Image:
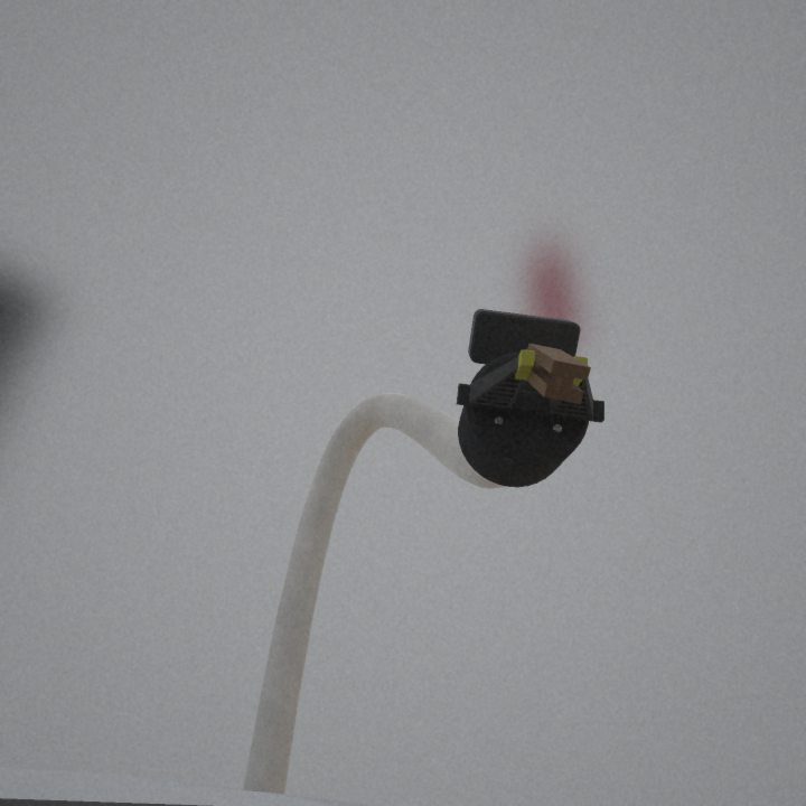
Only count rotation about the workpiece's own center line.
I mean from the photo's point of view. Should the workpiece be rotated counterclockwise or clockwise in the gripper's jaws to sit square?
counterclockwise

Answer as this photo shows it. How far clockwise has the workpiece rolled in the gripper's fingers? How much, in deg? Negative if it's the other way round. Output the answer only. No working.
5.3

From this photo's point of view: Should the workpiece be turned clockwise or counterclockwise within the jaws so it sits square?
counterclockwise
